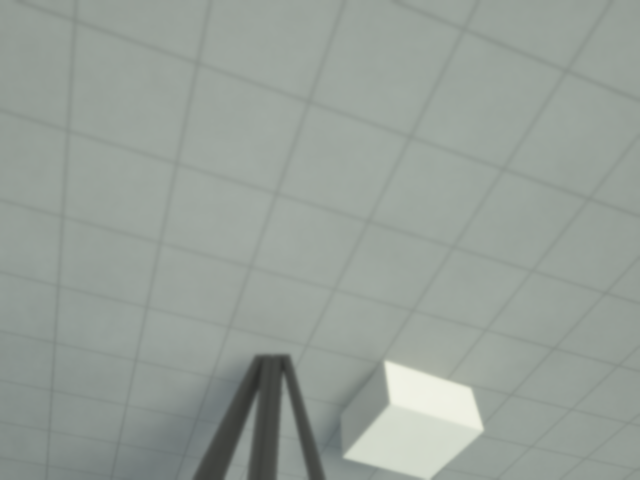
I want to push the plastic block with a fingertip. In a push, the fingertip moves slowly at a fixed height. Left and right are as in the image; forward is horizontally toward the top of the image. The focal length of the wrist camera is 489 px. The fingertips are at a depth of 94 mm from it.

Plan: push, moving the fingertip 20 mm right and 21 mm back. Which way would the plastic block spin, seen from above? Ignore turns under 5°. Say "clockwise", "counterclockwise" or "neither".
counterclockwise

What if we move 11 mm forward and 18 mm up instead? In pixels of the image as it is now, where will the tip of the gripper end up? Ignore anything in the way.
[263, 410]

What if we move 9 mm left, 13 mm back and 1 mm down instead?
[234, 402]
